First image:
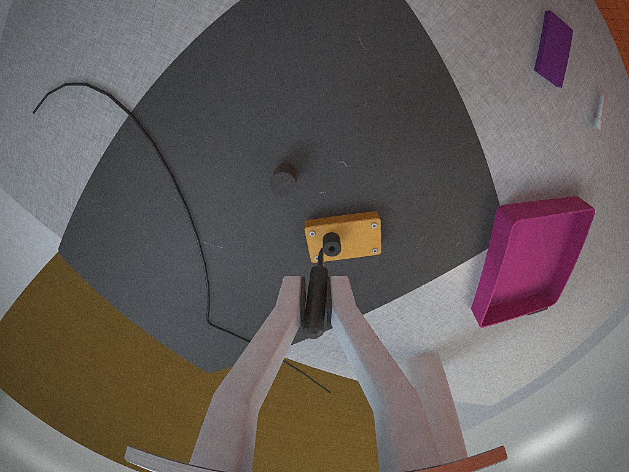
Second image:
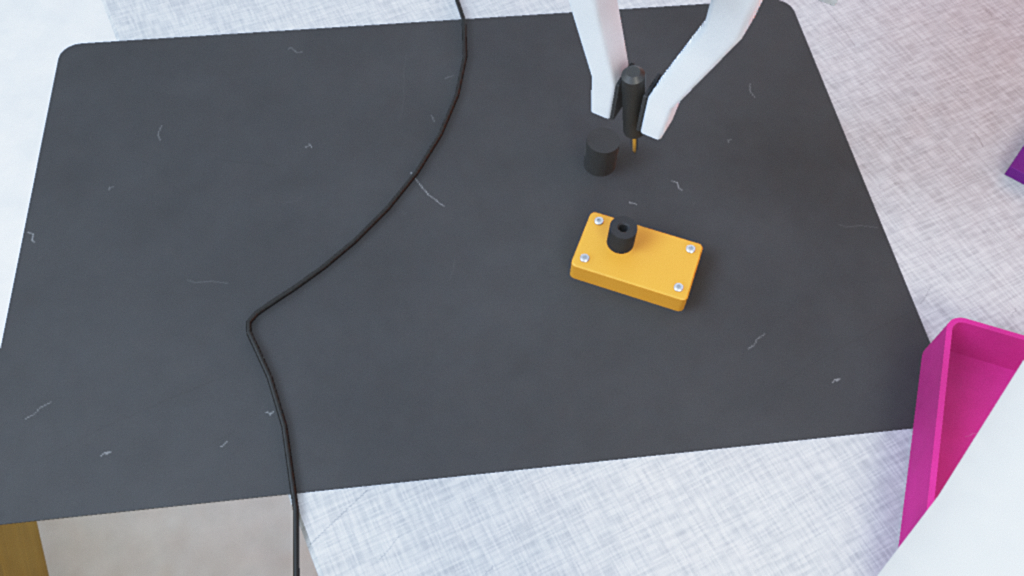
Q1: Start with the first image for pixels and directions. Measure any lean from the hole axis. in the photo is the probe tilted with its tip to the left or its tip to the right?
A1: right

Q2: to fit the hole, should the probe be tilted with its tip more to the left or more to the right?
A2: left

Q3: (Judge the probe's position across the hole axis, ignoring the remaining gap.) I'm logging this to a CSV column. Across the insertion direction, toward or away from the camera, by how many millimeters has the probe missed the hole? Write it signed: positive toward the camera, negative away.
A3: 21.6

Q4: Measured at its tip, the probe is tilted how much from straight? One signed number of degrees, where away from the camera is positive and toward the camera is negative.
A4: -9°

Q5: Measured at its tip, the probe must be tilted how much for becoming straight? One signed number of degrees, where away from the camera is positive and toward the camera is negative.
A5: +9°

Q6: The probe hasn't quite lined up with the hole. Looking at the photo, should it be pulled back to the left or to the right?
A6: It should be pulled back to the right.

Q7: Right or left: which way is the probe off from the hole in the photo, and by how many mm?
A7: Left, 6.6 mm

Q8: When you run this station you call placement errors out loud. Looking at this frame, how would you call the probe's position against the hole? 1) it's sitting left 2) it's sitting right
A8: 1
